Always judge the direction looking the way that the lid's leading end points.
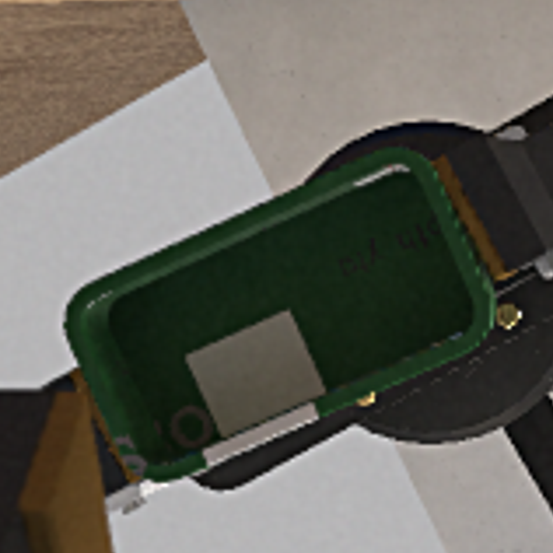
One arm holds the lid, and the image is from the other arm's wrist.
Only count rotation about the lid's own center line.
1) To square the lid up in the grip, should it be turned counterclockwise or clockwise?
Clockwise
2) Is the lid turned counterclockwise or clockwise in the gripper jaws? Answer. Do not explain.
Counterclockwise
